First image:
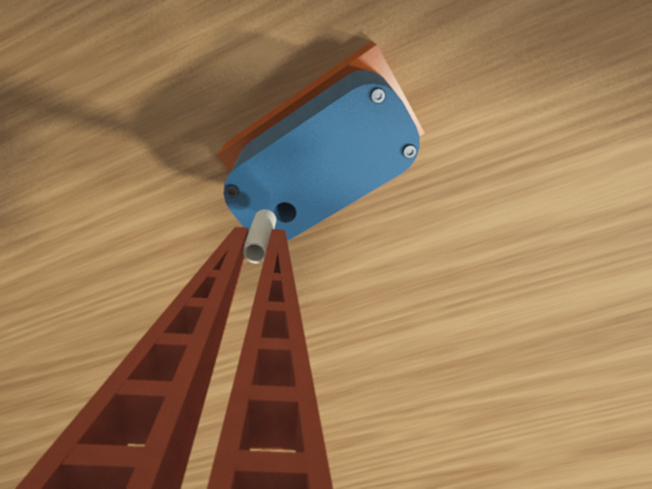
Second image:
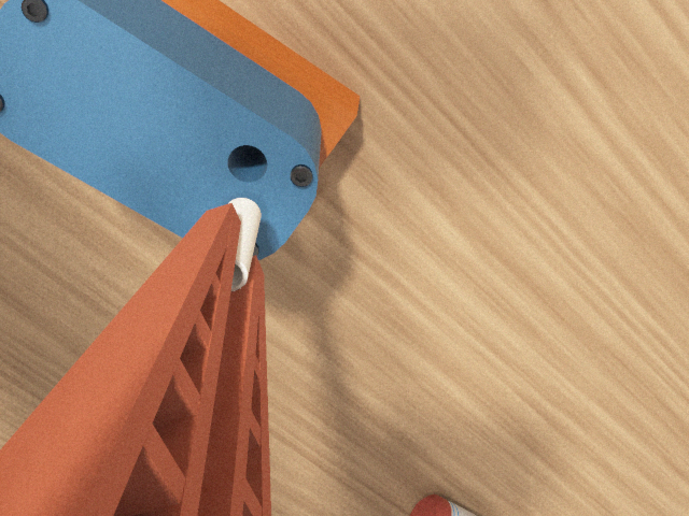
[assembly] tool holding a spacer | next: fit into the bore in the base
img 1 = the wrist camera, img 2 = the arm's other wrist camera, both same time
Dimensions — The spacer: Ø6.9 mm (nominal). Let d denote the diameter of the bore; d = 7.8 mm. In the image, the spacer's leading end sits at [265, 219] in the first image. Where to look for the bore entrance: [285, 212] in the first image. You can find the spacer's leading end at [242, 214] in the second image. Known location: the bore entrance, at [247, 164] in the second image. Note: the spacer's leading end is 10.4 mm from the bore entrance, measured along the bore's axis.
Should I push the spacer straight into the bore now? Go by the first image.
Not yet. Move the spacer 6 mm right and 1 mm away from the camera. Then guide it straight in.
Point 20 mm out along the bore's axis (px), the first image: [280, 240]
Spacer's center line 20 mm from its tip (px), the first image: [255, 249]
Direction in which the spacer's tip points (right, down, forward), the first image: [0.01, -0.48, 0.88]
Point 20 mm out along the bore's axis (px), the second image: [234, 206]
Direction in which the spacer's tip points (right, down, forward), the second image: [0.00, -0.51, 0.86]
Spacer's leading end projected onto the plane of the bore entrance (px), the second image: [248, 191]
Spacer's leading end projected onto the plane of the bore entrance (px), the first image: [268, 206]
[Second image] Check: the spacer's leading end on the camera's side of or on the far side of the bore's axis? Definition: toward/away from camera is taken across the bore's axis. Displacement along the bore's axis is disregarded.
Far side
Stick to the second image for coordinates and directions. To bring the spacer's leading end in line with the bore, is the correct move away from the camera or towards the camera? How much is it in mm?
Towards, 6 mm
